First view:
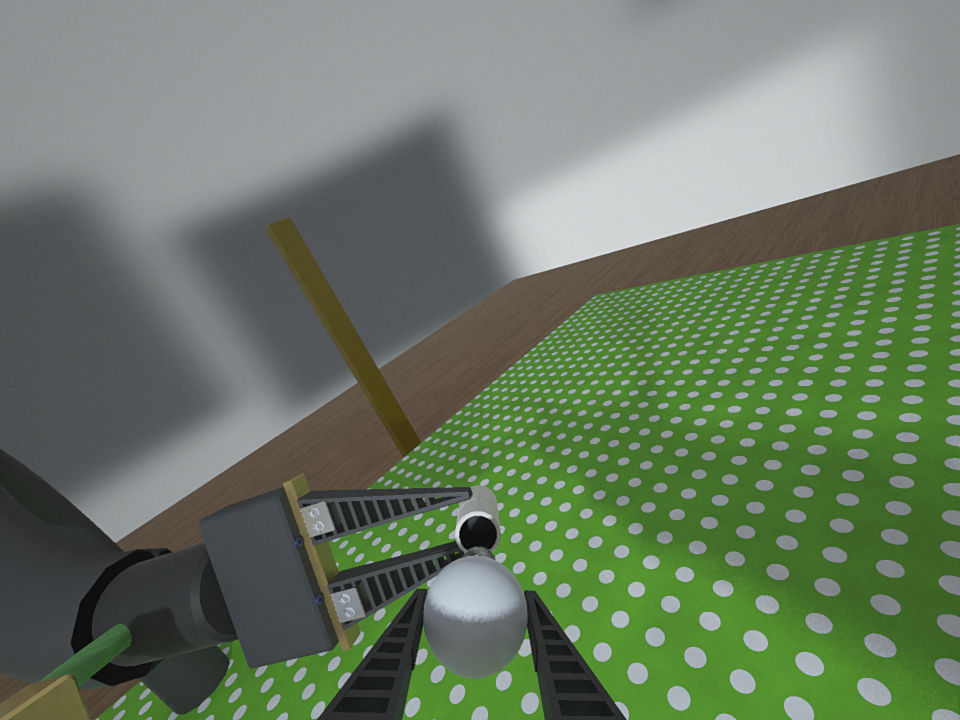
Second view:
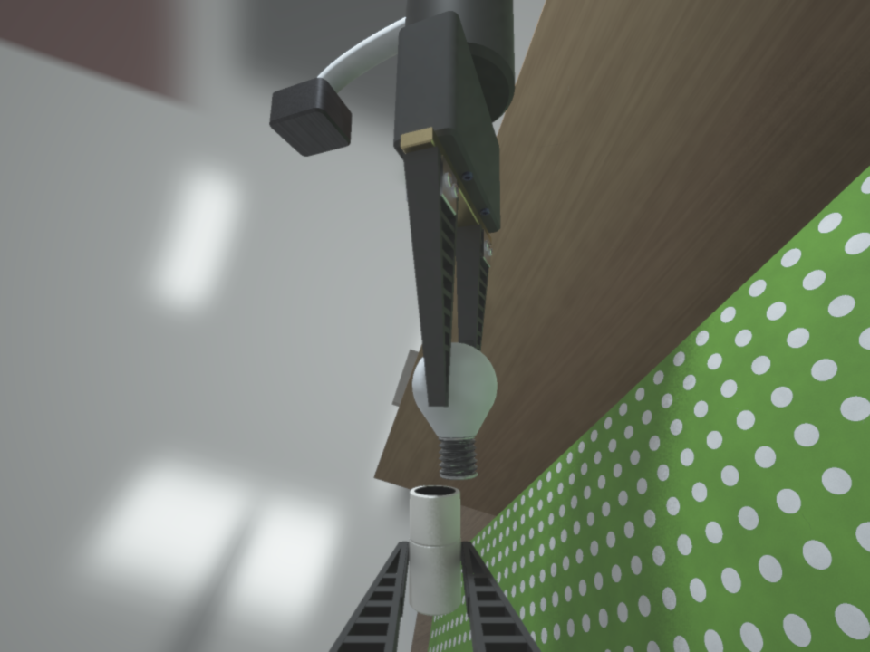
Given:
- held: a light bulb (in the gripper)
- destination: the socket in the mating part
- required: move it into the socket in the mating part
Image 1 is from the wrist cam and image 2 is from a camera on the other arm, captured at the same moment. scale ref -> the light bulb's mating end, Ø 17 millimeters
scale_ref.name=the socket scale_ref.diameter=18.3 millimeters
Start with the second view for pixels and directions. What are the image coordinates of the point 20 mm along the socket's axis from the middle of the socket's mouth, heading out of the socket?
x=435, y=443
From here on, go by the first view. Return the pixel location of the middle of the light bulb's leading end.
x=478, y=564
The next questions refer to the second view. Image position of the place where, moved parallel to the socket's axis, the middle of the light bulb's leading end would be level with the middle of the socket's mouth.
x=458, y=492
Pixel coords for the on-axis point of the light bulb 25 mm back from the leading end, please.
x=455, y=416
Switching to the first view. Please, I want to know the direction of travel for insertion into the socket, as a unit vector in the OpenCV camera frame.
[0.00, 0.01, 1.00]
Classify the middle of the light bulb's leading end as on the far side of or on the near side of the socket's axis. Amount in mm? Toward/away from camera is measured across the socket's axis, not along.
11 mm to the far side
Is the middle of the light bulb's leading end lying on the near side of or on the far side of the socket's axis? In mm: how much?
11 mm to the far side
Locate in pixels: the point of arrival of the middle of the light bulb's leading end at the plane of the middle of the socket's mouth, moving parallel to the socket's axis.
x=478, y=557
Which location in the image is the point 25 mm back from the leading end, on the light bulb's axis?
x=476, y=592
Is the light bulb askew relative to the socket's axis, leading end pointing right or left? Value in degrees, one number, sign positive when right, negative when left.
2
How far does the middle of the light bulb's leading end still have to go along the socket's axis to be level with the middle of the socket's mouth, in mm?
7 mm
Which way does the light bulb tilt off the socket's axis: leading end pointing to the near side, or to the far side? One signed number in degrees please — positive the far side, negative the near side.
2
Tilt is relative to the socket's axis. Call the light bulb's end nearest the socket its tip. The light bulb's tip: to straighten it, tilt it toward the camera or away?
Toward, by 2°.
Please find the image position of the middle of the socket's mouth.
x=478, y=534
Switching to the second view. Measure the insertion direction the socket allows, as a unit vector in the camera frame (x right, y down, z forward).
[0.00, 0.98, -0.20]
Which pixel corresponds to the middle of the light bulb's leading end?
x=458, y=475
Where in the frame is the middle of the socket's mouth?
x=435, y=490
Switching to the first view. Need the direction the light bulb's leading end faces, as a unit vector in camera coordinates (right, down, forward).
[0.03, 0.04, 1.00]
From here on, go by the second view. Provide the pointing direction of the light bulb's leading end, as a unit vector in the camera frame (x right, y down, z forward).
[0.04, 0.98, -0.18]
